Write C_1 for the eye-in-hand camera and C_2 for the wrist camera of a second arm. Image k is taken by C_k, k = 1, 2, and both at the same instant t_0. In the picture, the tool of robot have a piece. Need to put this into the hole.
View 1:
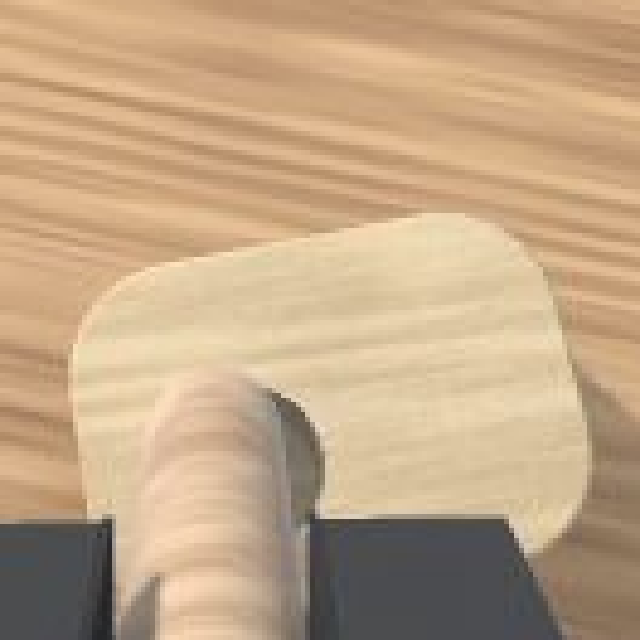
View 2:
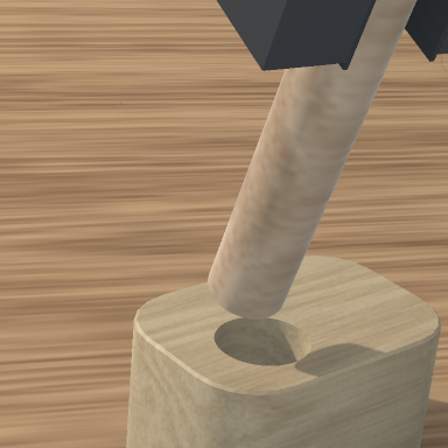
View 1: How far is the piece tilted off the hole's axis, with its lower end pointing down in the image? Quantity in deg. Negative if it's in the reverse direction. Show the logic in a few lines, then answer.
Lower end at [215, 435]
50 mm back along its center line: [212, 630]
If it were straight, that would be at [207, 353]
The difference has a component of 272.1 px down in the image
At about 14.63 px/mm, that's 272.1 / 14.63 = 18.6 mm
Its upper end leans asin(18.6 / 50) = 22° that way, so its lower end points up in the image
Answer: -22
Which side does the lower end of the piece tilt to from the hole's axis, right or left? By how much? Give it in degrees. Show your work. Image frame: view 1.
Lower end at [215, 435]
50 mm back along its center line: [212, 630]
If it were straight, that would be at [207, 353]
The difference has a component of 4.2 px right
At about 14.03 px/mm, that's 4.2 / 14.03 = 0.3 mm
Its upper end leans asin(0.3 / 50) = 0° that way
Answer: 0°
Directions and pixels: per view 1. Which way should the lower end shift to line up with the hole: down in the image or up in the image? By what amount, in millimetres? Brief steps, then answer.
Lower end at [215, 435], hole at [244, 467]
Gap along the axis ≈ 9.3 mm
Pushed straight in, it lands at [216, 446]
Its miss has a component of 21.0 px up in the image
Scale that way ≈ 10.28 px/mm
Offset = 21.0 / 10.28 = 2.0 mm
Answer: 2.0 mm down
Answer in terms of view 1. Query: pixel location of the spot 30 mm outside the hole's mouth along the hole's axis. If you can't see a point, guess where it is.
[246, 431]
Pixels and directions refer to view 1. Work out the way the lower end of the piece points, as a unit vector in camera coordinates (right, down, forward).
[0.01, 0.01, 1.00]
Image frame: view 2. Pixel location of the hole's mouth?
[262, 340]
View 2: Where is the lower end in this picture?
[246, 288]
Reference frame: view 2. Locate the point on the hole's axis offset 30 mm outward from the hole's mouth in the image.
[280, 174]
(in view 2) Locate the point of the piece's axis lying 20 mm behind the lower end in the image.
[281, 202]
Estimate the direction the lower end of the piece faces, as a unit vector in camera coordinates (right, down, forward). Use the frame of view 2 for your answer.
[-0.26, 0.66, 0.70]
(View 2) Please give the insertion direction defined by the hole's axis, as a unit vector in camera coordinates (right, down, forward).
[-0.08, 0.89, 0.45]
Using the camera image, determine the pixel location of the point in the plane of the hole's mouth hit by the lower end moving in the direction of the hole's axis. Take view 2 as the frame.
[241, 337]
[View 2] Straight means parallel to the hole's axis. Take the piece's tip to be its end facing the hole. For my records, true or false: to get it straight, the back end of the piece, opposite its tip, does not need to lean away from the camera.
False
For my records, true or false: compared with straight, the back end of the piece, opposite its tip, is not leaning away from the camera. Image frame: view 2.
True
